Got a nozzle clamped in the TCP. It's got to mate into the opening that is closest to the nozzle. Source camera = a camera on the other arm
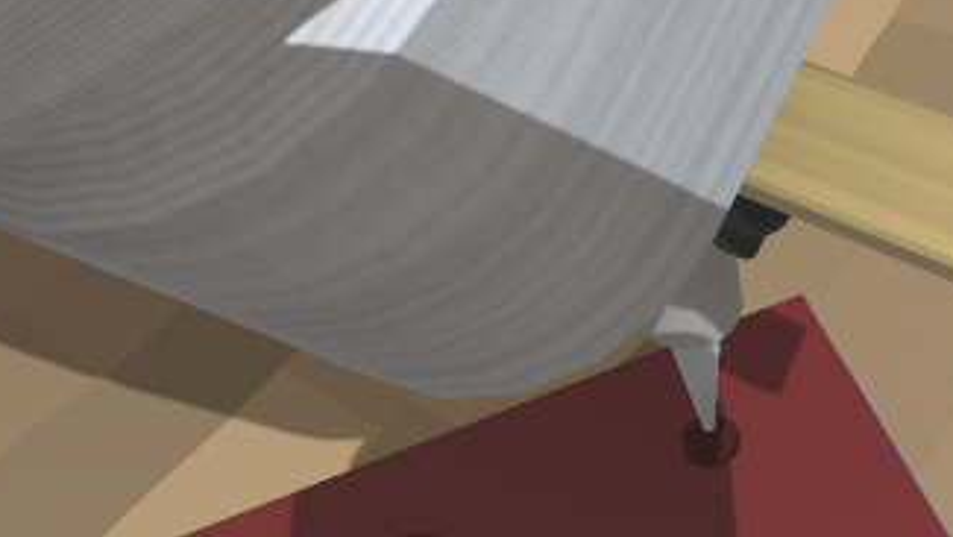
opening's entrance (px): x=710, y=441
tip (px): x=709, y=426
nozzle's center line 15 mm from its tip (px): x=697, y=352
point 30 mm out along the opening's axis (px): x=686, y=281
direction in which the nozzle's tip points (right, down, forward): [0.07, 0.71, 0.70]
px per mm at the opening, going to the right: 8.4
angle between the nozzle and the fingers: 26°
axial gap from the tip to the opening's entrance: 0 mm
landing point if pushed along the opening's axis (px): x=709, y=427
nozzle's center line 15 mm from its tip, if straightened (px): x=697, y=351
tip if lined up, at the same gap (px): x=710, y=440

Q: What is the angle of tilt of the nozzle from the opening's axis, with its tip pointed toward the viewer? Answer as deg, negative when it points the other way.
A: 0

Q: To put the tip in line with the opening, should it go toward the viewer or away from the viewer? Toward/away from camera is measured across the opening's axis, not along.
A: toward
